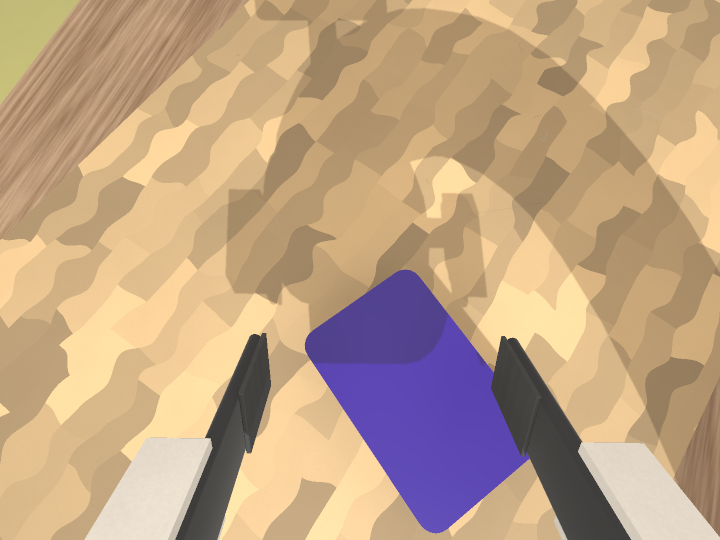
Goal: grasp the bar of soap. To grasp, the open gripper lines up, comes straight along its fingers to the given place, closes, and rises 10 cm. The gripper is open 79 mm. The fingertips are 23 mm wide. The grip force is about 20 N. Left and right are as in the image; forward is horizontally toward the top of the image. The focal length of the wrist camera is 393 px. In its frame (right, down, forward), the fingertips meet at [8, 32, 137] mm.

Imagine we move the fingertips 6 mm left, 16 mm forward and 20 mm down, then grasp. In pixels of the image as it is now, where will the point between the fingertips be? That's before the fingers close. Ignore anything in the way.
[364, 322]

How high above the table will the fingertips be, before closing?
20 mm

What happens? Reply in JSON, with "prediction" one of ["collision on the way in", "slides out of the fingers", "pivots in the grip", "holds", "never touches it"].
{"prediction": "collision on the way in"}
